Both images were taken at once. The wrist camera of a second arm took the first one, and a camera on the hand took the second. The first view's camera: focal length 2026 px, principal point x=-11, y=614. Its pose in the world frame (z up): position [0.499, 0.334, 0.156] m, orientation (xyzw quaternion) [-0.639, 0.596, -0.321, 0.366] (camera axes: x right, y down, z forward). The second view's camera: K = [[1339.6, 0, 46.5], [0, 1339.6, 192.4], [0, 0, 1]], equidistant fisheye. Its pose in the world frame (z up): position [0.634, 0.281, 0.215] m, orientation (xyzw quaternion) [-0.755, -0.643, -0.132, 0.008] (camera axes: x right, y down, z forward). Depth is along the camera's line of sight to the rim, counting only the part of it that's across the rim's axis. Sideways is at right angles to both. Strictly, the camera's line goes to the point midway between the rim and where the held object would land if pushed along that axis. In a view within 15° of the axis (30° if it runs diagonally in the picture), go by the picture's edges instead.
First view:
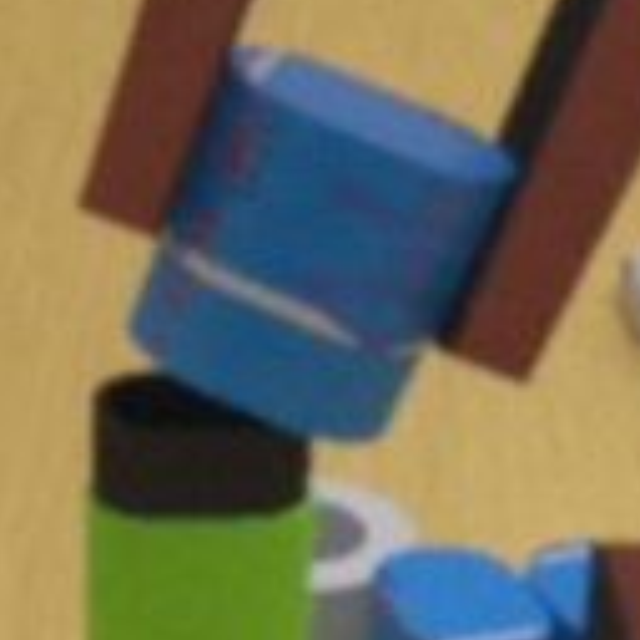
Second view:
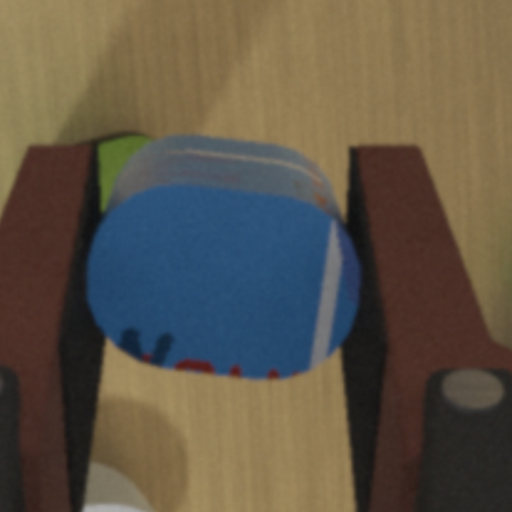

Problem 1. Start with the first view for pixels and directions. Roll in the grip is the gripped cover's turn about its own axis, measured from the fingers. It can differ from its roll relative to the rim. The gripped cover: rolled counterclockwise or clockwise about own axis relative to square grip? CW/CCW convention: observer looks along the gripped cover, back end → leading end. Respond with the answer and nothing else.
clockwise
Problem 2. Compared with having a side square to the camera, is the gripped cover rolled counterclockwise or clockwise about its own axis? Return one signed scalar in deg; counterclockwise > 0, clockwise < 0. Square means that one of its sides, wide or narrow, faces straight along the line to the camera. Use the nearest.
-2
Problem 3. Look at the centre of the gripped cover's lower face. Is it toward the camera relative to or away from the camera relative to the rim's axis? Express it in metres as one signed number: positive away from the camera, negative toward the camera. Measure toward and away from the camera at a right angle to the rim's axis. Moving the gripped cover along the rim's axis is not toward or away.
-0.0087
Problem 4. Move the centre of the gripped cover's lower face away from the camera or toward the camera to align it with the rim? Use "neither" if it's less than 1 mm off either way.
away
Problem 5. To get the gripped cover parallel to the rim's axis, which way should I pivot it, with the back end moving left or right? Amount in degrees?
20 degrees left
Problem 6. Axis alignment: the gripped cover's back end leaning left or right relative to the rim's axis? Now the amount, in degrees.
20 degrees right
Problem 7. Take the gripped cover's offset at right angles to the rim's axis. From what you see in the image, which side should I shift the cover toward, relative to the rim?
The left
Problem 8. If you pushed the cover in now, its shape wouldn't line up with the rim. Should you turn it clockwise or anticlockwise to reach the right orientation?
Turn it anticlockwise.
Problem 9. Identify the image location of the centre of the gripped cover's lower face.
x=256, y=373
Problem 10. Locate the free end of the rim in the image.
x=202, y=398
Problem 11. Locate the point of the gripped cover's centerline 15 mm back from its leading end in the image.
x=322, y=222
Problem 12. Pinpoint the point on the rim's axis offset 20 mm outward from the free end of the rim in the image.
x=209, y=197
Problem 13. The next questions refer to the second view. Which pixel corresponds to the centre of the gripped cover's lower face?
x=223, y=218
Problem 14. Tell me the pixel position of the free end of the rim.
x=249, y=273
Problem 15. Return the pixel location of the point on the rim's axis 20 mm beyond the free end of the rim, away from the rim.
x=315, y=314
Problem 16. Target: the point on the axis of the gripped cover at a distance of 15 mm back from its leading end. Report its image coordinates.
x=223, y=254
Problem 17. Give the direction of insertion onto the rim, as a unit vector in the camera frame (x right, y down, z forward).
[-0.21, -0.16, 0.97]
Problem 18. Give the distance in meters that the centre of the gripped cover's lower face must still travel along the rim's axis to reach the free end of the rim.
0.0069 m
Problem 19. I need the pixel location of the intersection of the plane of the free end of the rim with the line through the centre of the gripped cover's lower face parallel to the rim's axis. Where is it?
x=204, y=207
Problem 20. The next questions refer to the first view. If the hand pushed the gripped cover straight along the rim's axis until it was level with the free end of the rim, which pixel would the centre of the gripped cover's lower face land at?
x=253, y=442
